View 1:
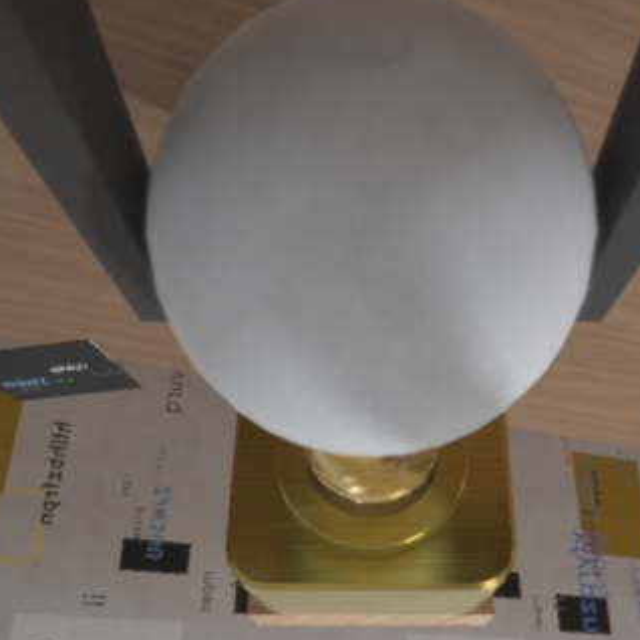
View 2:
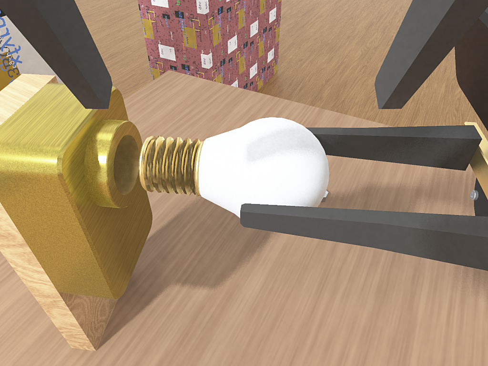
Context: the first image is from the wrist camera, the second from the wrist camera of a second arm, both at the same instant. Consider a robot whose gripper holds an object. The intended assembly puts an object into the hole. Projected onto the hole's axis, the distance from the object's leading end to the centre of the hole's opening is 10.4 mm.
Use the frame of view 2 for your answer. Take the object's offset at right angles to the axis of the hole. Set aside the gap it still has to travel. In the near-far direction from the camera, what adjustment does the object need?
Move it farther from the camera.
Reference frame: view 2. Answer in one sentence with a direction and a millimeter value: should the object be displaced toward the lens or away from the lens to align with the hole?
It should be displaced 1.2 mm away from the lens.
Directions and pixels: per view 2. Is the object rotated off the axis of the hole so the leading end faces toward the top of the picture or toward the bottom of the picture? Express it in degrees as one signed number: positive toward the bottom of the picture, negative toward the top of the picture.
0
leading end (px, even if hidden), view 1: (371, 441)
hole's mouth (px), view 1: (371, 453)
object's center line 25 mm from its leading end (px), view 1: (371, 376)
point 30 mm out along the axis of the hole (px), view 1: (371, 383)
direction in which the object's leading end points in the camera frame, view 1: [0.00, 0.38, 0.92]
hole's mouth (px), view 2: (127, 164)
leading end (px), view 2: (148, 163)
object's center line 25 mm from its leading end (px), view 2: (203, 167)
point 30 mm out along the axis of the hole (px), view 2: (191, 170)
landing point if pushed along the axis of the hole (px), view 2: (126, 161)
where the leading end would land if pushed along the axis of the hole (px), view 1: (371, 461)
